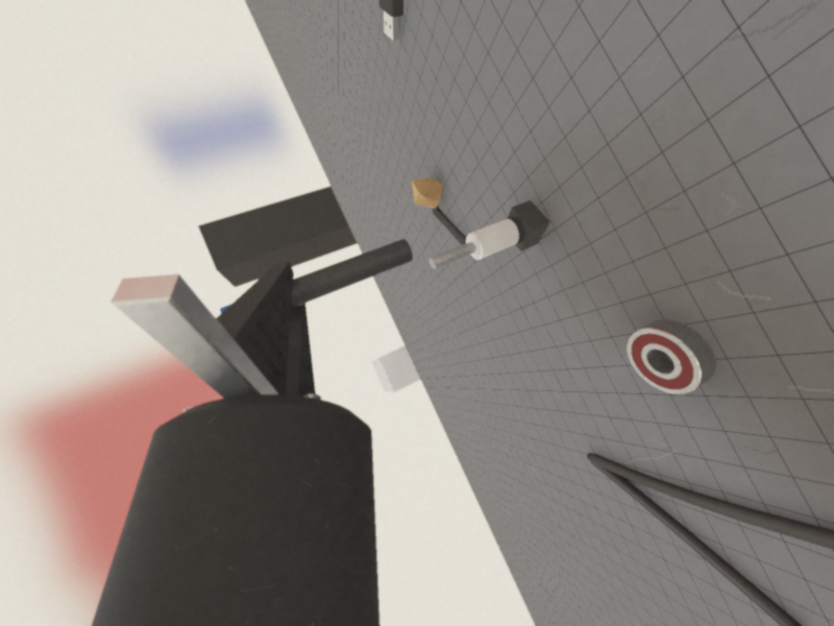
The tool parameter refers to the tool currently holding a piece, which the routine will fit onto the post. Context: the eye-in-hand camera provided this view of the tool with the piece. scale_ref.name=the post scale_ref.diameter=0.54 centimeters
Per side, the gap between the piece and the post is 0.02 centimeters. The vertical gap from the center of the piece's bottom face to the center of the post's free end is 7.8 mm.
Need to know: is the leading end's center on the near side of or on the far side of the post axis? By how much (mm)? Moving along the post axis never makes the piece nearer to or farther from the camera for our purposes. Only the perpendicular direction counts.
1.8 mm to the far side

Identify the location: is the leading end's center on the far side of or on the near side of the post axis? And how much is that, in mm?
1.8 mm to the far side

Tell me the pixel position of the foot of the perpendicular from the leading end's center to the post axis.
[416, 269]

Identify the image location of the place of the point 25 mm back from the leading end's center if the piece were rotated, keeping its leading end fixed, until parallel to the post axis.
[354, 270]

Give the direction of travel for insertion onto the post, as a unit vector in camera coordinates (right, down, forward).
[0.88, -0.39, 0.28]

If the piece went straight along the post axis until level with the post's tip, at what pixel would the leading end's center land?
[422, 244]

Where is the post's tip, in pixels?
[431, 263]

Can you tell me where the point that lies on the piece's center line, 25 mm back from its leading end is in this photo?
[354, 270]

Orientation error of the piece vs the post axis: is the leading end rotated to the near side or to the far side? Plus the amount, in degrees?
0 degrees

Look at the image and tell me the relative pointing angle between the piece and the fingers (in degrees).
68

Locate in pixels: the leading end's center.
[407, 250]

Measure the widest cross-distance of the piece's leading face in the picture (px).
24

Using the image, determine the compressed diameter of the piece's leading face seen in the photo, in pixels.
8

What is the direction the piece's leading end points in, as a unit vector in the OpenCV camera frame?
[0.88, -0.39, 0.28]
